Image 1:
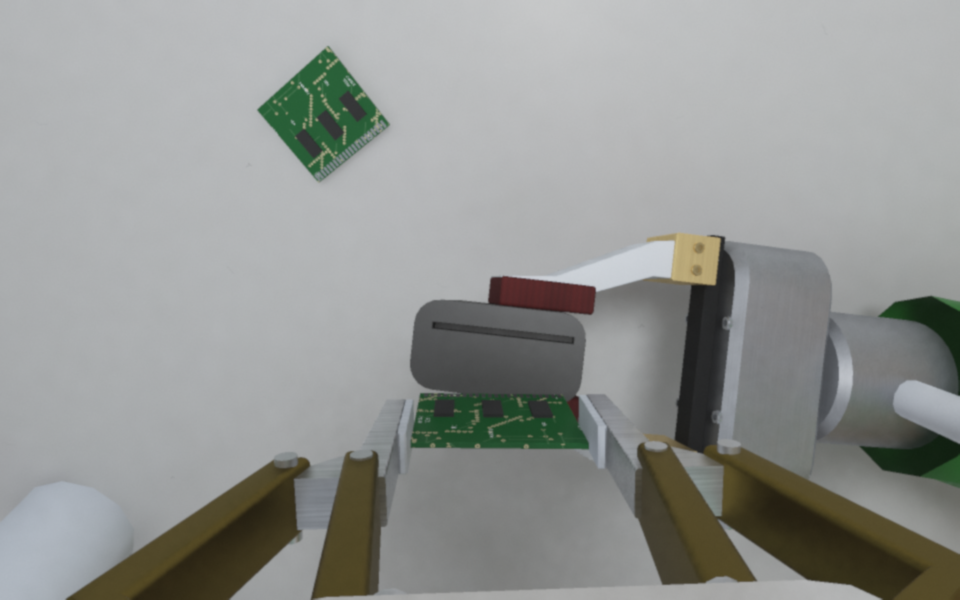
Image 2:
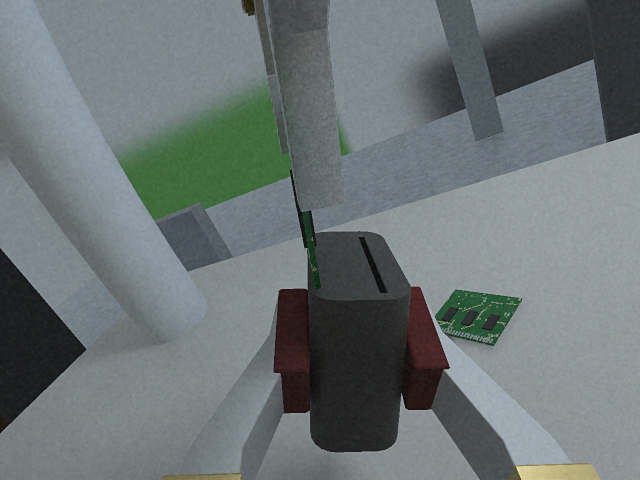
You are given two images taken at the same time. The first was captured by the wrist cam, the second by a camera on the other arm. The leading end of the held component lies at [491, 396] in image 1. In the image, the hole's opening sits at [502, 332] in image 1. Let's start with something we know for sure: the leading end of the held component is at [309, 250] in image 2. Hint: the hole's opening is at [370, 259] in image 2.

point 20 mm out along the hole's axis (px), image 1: [499, 336]
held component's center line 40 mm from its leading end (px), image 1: [499, 442]
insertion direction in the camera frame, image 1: [0.08, 0.00, 1.00]
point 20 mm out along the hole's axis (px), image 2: [373, 201]
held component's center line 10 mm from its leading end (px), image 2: [305, 223]
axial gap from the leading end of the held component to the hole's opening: 3.2 mm
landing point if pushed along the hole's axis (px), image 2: [309, 259]
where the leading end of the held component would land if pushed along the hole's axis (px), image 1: [492, 394]
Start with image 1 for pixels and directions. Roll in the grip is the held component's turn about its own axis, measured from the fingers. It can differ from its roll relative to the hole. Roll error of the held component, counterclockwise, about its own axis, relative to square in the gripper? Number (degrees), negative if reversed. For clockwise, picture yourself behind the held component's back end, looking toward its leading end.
-2
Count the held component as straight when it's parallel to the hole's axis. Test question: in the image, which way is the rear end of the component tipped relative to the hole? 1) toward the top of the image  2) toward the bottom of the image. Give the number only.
2
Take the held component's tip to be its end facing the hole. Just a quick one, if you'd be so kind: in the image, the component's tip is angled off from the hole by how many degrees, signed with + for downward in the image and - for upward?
-9°
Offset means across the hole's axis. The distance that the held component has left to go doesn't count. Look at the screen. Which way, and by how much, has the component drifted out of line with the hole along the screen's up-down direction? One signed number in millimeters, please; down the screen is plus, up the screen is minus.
+20.0 mm
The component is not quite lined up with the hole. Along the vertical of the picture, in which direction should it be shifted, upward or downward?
Upward
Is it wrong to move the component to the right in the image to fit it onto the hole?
No
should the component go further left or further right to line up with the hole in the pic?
further right
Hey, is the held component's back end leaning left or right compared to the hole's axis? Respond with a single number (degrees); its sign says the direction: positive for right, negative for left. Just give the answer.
6
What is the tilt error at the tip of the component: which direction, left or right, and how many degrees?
Left, 6°
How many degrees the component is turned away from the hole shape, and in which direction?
5° counterclockwise
